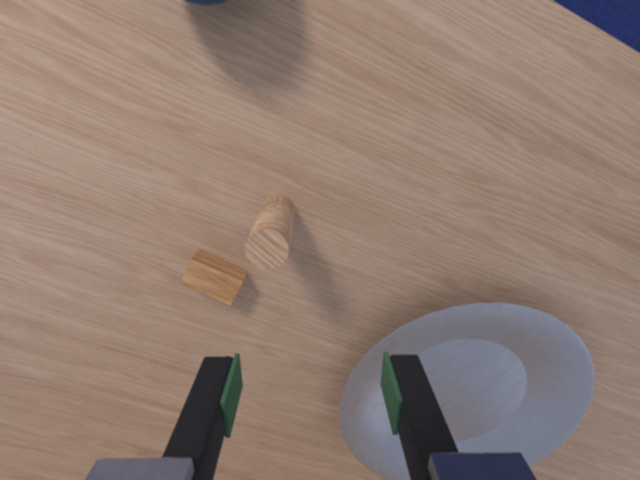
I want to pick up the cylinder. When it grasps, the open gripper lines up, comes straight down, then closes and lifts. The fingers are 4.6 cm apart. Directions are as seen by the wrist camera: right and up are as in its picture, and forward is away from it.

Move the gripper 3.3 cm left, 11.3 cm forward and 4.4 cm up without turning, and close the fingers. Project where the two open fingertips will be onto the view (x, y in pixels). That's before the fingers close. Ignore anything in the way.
(231, 237) and (301, 237)

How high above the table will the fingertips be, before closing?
5.2 cm

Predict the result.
It's held firmly, and lifts cleanly.

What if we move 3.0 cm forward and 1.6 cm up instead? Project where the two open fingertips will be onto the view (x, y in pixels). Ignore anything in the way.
(258, 301) and (368, 301)

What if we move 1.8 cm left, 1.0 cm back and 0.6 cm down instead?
(172, 401) and (327, 399)

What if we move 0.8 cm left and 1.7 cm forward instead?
(231, 352) and (353, 350)

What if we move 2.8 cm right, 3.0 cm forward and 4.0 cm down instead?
(326, 437) and (436, 435)
